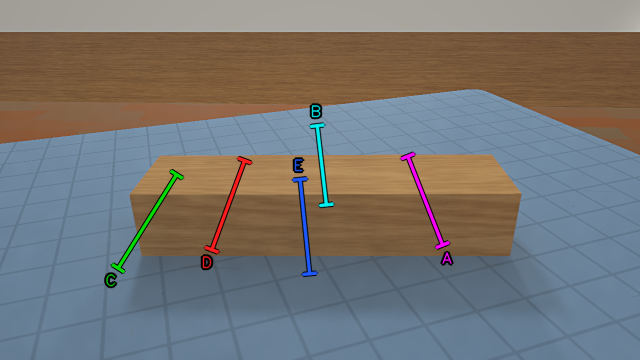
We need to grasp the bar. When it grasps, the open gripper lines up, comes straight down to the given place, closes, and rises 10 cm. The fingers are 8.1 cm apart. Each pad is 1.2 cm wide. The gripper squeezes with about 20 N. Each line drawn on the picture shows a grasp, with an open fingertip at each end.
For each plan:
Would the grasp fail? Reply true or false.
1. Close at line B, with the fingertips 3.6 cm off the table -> true
